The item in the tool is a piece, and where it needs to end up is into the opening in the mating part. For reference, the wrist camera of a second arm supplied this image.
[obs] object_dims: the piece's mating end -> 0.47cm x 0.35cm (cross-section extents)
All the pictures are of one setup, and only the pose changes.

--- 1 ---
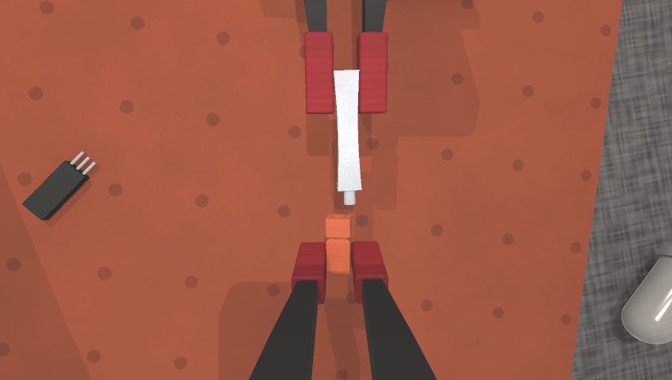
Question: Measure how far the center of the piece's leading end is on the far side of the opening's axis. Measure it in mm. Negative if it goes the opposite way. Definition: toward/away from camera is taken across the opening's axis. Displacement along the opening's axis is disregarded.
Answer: 10

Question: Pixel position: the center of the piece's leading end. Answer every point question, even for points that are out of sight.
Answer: (349, 203)

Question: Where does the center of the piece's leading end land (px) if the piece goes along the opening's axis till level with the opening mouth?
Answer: (349, 210)

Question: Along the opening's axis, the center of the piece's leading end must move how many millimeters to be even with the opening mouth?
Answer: 3 mm

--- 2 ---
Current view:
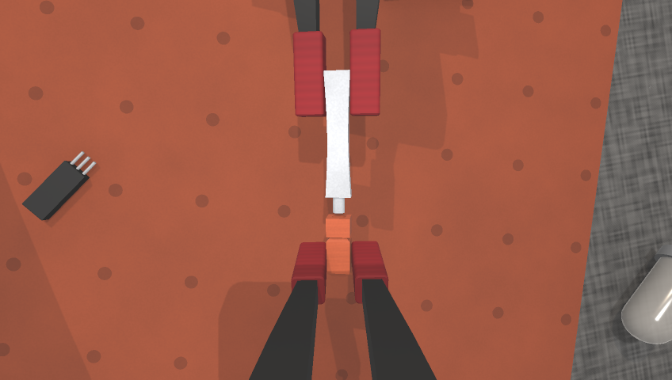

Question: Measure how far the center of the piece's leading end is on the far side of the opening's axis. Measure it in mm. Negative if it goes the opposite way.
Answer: 0

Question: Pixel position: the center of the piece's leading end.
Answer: (338, 212)

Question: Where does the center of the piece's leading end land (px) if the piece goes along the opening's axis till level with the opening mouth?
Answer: (338, 216)

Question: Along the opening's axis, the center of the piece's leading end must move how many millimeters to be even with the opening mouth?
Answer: 2 mm
